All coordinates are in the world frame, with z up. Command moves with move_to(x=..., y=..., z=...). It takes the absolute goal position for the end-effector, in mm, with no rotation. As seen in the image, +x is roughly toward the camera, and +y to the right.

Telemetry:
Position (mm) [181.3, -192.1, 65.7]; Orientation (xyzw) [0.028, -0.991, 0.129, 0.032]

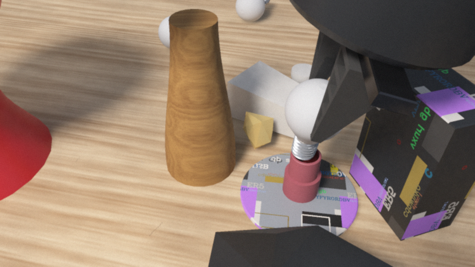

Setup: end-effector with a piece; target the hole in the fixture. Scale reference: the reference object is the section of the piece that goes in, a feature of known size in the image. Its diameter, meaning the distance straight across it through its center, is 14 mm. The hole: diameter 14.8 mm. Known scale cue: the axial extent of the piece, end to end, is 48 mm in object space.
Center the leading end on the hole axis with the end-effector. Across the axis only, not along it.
move_to(x=180.1, y=-189.8, z=65.7)
